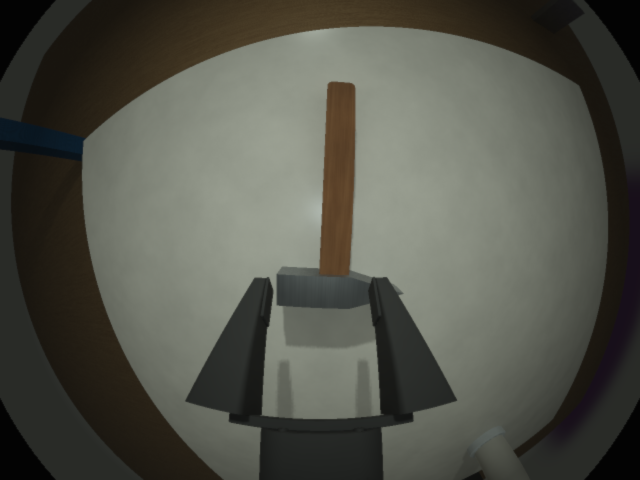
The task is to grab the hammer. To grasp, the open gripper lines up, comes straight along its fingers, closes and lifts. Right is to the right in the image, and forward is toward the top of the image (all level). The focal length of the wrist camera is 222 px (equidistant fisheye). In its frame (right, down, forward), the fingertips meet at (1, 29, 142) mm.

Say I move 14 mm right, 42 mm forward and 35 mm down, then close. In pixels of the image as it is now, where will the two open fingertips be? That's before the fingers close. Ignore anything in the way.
(296, 218) and (378, 218)

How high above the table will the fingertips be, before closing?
12 mm

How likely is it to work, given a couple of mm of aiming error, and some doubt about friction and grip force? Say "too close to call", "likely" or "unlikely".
likely
